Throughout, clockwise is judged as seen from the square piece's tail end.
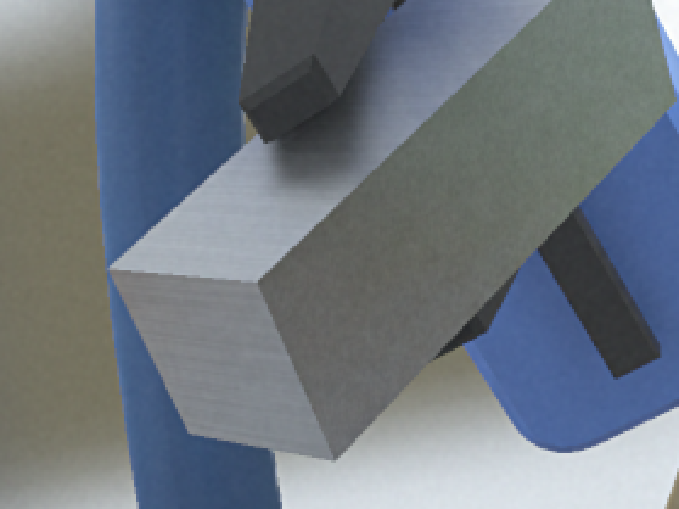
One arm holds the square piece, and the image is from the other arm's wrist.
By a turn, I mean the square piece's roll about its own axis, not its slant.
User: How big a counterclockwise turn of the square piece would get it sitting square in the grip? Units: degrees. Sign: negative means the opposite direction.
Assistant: -16
